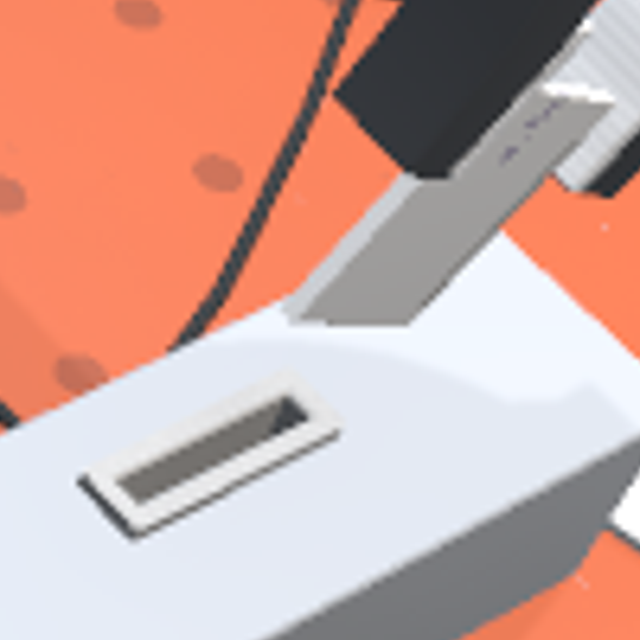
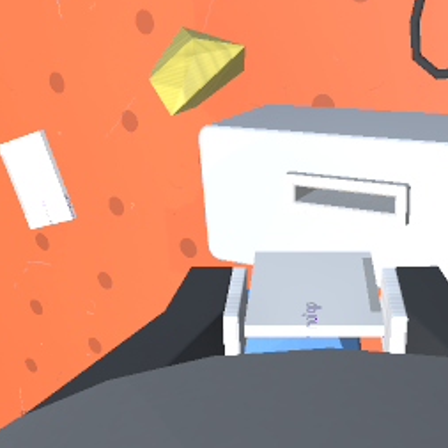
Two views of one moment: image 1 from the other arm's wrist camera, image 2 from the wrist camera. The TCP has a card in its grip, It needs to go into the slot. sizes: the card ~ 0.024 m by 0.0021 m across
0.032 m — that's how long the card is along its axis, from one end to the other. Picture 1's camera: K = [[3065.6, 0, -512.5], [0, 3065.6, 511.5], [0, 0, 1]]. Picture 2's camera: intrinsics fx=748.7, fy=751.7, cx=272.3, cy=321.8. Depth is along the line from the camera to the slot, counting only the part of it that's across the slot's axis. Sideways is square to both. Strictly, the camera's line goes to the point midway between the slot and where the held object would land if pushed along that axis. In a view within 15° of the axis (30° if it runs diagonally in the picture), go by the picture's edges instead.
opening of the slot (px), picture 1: [215, 446]
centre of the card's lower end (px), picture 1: [344, 319]
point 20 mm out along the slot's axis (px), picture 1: [271, 327]
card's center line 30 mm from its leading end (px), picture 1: [543, 103]
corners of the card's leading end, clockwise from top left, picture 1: [278, 310], [394, 315], [407, 328], [291, 324]
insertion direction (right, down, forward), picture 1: [-0.10, 0.61, 0.78]
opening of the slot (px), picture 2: [342, 199]
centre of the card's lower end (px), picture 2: [312, 255]
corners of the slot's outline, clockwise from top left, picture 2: [293, 186], [394, 197], [393, 214], [294, 201]
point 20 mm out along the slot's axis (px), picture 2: [301, 225]
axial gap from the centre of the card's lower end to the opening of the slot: 23.7 mm
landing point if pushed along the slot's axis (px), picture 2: [359, 222]
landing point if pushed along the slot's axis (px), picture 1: [274, 461]

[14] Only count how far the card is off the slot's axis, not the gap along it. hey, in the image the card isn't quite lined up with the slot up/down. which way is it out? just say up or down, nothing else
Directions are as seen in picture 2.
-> down

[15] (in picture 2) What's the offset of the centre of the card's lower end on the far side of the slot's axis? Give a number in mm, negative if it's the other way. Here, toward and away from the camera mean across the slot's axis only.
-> -0.7

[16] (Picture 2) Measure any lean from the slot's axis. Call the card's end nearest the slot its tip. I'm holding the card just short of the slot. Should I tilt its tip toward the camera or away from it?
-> Toward the camera.

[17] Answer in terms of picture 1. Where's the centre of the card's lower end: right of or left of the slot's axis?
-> right
